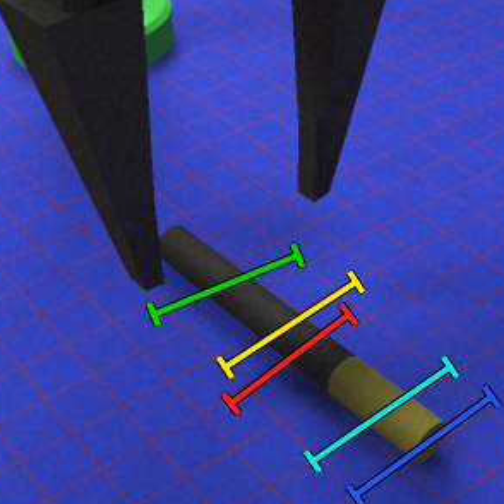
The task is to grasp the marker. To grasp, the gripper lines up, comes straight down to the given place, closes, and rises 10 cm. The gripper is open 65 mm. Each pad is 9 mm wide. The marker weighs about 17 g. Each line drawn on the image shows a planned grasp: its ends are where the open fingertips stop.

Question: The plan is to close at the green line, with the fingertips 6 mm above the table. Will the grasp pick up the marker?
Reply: Yes.
